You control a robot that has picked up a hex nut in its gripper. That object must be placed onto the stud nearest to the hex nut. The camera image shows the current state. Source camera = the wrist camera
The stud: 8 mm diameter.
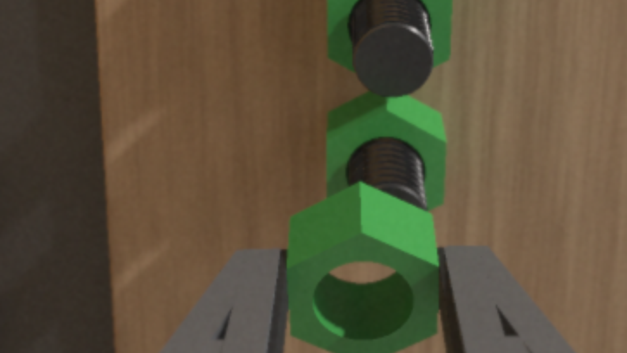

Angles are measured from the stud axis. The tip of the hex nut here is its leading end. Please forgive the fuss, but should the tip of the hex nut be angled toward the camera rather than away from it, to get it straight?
No

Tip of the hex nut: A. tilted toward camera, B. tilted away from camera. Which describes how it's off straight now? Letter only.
A

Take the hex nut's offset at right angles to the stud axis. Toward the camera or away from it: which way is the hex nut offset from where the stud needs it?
Toward

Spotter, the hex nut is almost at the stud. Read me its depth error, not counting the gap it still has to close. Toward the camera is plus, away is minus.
+2 mm

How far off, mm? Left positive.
3 mm

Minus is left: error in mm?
-3 mm

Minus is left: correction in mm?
3 mm
